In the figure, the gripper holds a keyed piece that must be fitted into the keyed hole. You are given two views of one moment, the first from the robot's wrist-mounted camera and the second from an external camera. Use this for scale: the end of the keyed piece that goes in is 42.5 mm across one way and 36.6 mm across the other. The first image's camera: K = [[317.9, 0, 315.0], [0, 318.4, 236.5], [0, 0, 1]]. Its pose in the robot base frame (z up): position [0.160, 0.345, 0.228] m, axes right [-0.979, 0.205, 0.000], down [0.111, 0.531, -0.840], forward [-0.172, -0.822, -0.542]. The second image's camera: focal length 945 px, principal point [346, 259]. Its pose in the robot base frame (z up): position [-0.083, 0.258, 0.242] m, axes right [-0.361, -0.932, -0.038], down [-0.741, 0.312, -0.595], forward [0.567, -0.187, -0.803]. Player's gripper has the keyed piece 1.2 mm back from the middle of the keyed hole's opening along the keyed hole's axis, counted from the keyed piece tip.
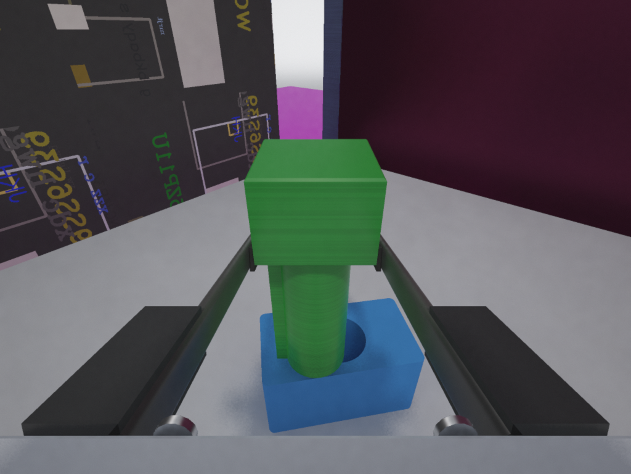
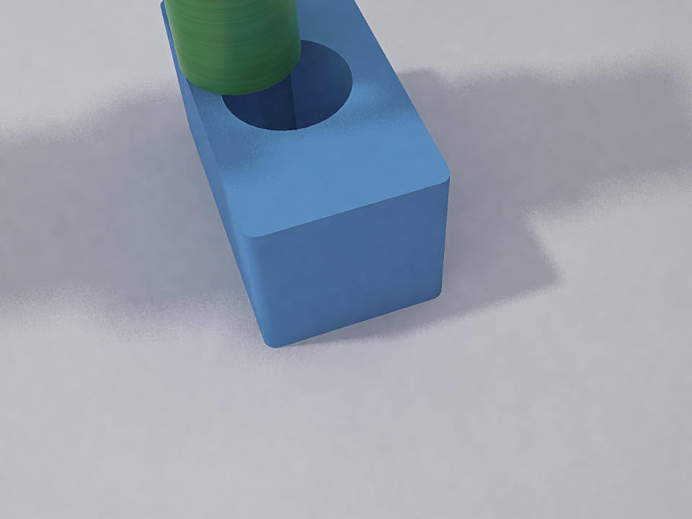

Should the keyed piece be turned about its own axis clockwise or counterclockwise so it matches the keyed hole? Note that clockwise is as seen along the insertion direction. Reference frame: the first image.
Counterclockwise
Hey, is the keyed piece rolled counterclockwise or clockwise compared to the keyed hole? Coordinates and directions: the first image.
Clockwise
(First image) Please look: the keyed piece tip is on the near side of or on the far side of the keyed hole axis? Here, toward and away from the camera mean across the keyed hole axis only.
Near side
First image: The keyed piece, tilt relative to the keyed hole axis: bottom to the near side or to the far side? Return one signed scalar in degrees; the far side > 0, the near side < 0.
0.0
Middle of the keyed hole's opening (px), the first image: [337, 338]
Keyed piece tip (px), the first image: [315, 352]
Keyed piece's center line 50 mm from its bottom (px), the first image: [315, 294]
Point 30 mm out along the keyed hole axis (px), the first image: [339, 305]
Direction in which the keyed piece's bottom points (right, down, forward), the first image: [0.00, 0.84, 0.54]
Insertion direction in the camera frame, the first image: [0.00, 0.84, 0.54]
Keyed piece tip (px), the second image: [239, 51]
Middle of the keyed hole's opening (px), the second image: [286, 83]
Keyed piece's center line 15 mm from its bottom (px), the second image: [232, 11]
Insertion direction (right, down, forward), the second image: [0.04, 0.60, 0.80]
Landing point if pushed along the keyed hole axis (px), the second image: [240, 54]
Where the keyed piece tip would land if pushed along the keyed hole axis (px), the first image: [315, 353]
